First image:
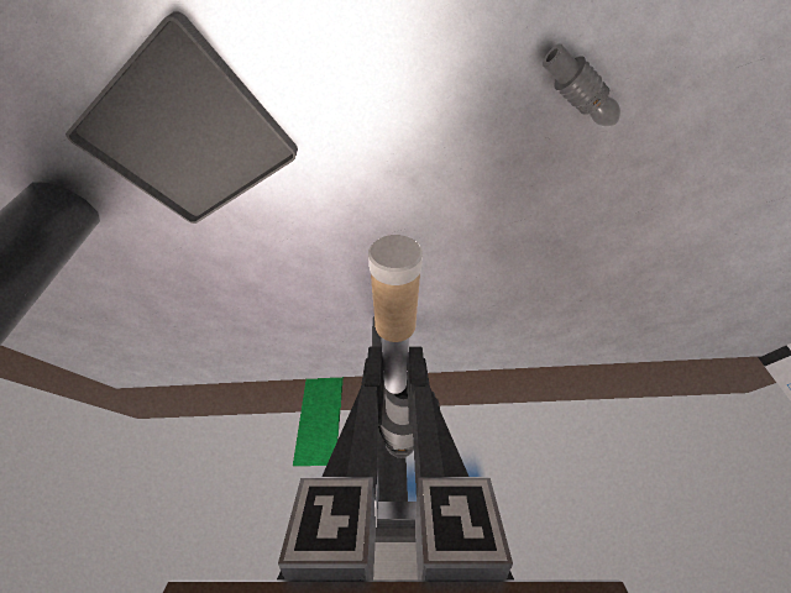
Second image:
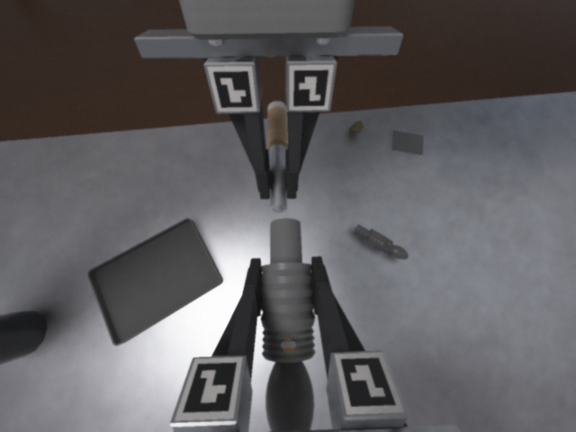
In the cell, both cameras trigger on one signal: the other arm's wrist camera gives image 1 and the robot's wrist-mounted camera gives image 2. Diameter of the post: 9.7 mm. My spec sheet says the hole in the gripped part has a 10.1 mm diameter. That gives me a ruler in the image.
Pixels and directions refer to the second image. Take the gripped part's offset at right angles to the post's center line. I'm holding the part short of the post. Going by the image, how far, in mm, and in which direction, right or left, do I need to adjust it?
3.6 mm, left
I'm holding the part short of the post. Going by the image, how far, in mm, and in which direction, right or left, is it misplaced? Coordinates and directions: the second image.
3.6 mm, right
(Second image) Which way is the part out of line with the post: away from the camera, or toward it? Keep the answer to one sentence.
It is out of line away from the camera.
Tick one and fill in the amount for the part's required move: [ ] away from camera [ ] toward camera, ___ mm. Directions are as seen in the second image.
Toward camera, 1.1 mm
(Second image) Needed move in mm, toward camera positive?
1.1 mm
